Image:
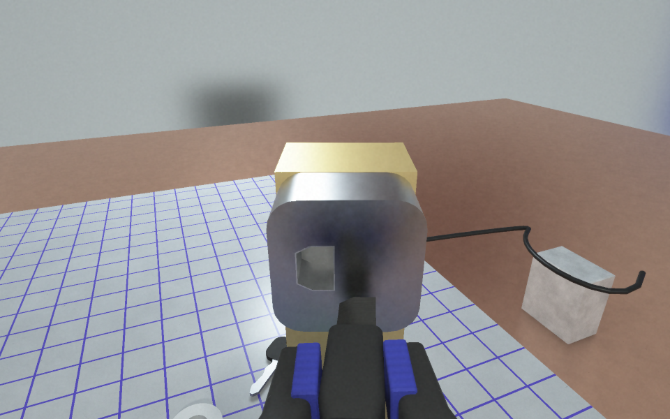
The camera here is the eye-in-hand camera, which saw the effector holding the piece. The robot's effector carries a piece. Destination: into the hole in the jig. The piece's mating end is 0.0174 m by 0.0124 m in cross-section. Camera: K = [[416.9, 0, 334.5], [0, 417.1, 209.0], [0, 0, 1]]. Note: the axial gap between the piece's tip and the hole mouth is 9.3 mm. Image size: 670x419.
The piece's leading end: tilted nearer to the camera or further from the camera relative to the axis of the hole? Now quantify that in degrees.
4° further
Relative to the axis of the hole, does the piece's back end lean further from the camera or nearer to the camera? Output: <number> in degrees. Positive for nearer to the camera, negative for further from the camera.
4
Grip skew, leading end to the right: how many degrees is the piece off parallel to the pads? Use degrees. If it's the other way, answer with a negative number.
4
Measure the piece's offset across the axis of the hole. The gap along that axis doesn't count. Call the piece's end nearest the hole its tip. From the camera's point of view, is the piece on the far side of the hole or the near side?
The far side
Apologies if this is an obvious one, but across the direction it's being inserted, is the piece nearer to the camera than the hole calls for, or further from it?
further
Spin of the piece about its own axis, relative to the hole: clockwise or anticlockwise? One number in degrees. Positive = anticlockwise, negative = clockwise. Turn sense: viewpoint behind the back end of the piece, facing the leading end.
2
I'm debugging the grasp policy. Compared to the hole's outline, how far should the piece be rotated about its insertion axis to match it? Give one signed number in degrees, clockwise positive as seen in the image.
2°
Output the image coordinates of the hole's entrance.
x=315, y=268
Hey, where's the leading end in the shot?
x=358, y=317
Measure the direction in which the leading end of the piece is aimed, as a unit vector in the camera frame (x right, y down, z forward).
[0.09, -0.36, 0.93]
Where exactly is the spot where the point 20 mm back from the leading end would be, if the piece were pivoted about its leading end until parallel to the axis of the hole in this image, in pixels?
x=360, y=361
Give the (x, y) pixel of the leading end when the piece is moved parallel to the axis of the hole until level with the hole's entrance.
x=357, y=301
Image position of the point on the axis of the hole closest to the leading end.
x=313, y=284
